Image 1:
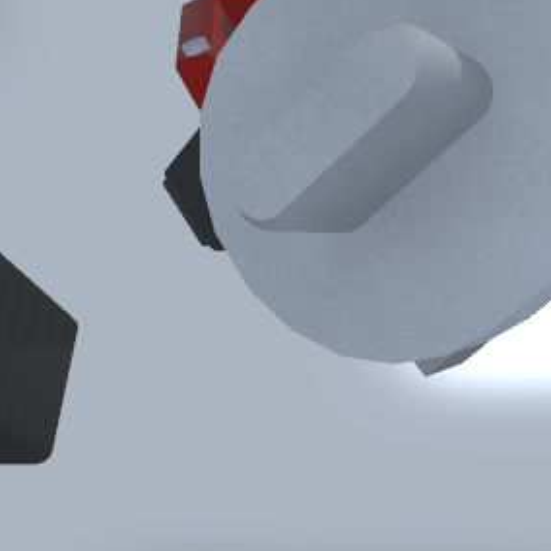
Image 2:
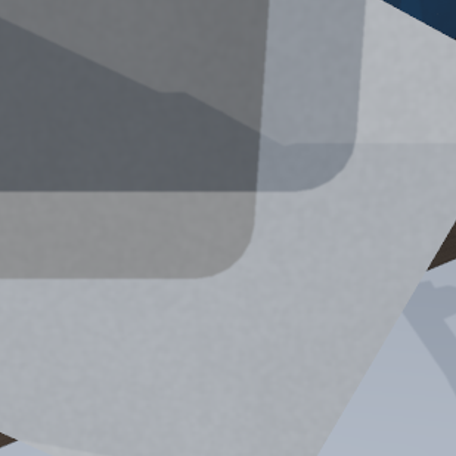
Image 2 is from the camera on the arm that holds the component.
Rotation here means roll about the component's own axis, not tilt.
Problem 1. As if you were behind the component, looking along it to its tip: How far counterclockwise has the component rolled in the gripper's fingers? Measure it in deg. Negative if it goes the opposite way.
-27

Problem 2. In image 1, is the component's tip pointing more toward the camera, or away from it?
Toward

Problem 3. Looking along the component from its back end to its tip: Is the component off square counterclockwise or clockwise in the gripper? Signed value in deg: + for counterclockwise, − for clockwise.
-27

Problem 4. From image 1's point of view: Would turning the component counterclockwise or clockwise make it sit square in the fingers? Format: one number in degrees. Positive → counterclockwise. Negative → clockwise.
-27
